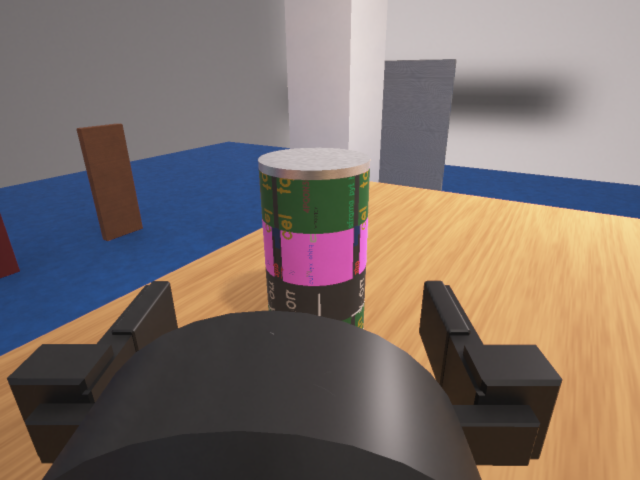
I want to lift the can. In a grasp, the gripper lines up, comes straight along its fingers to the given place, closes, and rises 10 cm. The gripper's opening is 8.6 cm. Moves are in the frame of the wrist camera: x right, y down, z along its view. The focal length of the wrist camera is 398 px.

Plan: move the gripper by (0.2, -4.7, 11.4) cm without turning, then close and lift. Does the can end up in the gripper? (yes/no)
yes

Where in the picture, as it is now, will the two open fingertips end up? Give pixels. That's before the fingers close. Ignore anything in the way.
(242, 203) and (377, 202)

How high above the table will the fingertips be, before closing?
9.2 cm
